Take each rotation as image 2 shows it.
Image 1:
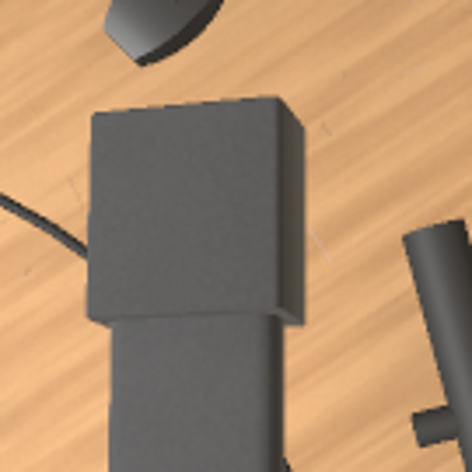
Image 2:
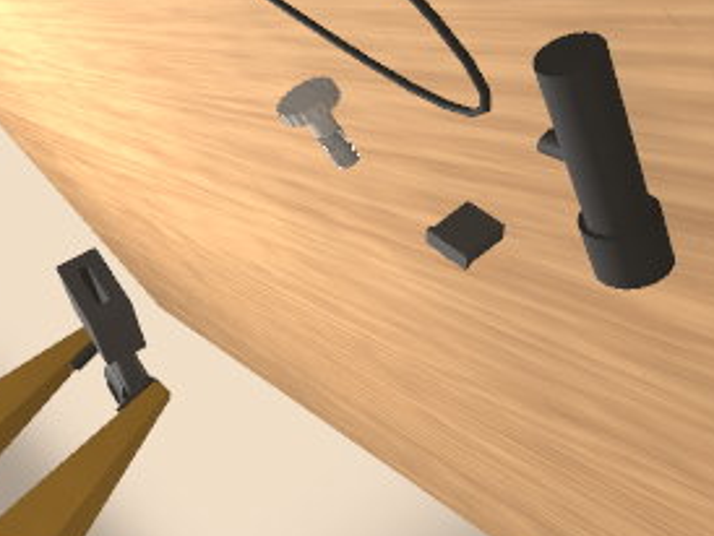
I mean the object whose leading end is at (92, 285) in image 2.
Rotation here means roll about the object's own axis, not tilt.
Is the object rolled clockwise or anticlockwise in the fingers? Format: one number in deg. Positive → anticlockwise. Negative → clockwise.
-14
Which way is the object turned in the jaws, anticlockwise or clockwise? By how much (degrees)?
Clockwise, 14 degrees
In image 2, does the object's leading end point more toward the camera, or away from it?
Toward
